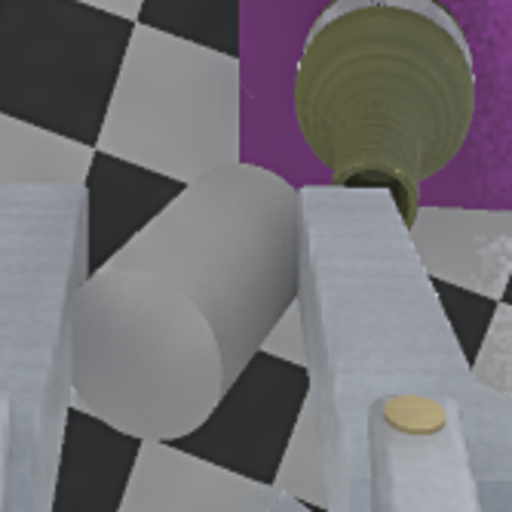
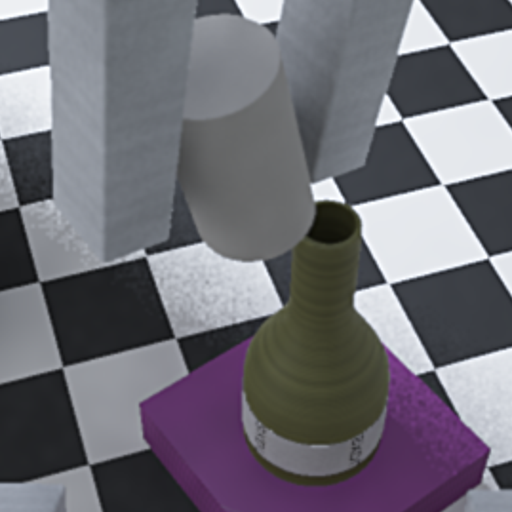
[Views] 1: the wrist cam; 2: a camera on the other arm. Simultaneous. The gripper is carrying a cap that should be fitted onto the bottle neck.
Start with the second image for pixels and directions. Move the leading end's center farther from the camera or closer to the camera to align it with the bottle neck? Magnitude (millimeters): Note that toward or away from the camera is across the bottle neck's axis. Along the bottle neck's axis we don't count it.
Farther, 8.9 mm

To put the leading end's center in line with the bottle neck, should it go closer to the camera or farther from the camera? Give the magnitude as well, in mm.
Farther, 8.9 mm

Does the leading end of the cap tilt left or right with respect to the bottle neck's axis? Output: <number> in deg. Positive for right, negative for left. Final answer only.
10

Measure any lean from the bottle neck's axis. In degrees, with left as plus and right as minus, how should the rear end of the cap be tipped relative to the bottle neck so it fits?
-10°

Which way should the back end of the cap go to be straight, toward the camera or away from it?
Away from the camera, by 8°.

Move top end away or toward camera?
away

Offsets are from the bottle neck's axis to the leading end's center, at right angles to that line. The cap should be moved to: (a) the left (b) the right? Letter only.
b

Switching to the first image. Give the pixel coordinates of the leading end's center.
(247, 234)

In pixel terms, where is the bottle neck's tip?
(373, 204)

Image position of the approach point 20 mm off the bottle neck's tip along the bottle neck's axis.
(366, 279)

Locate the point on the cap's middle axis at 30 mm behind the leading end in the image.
(140, 354)

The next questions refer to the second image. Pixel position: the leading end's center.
(255, 213)

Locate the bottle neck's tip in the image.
(328, 223)

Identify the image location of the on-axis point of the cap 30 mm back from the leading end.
(210, 67)

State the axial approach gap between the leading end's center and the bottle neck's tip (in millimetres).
10.8 mm

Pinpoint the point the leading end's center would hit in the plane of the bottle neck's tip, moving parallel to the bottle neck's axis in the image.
(255, 263)

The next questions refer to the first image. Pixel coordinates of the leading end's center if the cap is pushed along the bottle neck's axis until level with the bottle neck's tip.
(258, 196)

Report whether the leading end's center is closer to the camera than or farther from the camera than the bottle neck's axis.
Farther

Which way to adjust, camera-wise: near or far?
Near.

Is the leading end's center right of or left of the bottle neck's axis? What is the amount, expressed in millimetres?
Left, 13.7 mm

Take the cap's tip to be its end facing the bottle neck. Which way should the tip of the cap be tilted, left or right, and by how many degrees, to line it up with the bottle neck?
Left, 13 degrees
